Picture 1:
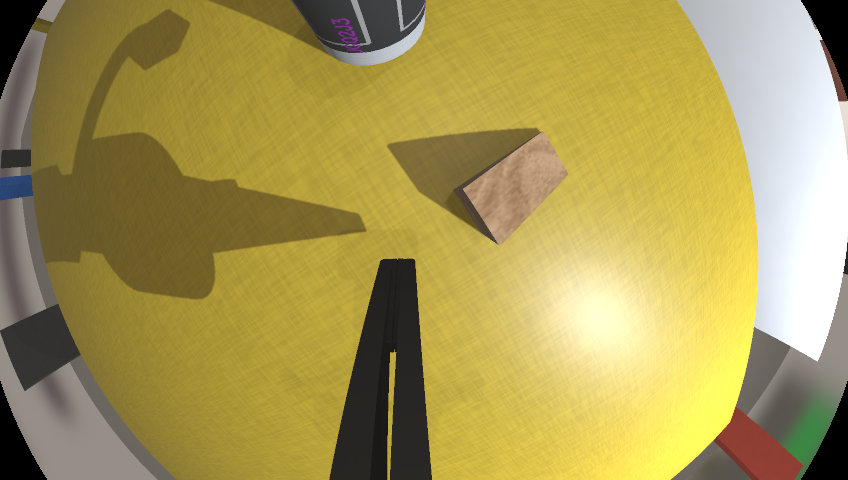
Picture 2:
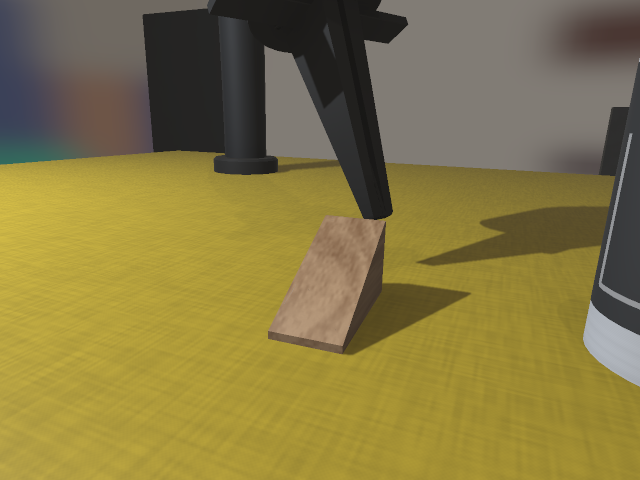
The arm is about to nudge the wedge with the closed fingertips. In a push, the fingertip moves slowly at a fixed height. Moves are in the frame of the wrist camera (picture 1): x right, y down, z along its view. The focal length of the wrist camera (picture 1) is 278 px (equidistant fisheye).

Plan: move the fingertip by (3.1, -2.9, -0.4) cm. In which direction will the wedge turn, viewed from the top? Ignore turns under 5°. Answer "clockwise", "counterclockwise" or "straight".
clockwise
